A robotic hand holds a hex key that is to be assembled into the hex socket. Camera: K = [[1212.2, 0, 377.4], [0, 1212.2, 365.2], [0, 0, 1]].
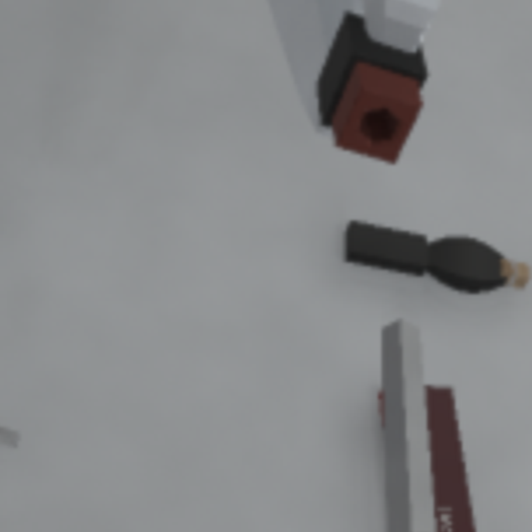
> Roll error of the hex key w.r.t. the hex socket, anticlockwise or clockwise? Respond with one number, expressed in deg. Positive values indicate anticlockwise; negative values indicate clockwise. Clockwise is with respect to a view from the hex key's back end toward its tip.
22

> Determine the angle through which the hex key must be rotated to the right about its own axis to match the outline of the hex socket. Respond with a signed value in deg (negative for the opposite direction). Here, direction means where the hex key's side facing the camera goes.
22
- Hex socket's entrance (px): (378, 127)
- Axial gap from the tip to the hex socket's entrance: 49 mm

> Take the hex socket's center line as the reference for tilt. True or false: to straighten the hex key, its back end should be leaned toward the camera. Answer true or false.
false

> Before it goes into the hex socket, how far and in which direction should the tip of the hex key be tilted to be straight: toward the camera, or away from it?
9° toward the camera

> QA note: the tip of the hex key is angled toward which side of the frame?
Right

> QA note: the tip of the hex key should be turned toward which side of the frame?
Left
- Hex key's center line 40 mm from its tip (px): (410, 522)
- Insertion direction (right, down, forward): [-0.09, -0.68, 0.73]

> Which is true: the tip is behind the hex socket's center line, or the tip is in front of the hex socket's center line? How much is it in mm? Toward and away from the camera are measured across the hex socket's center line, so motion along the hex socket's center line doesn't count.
Behind, 4 mm

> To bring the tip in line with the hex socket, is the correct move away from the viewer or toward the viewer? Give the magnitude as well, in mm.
Toward, 4 mm
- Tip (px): (400, 336)
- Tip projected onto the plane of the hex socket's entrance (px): (369, 147)
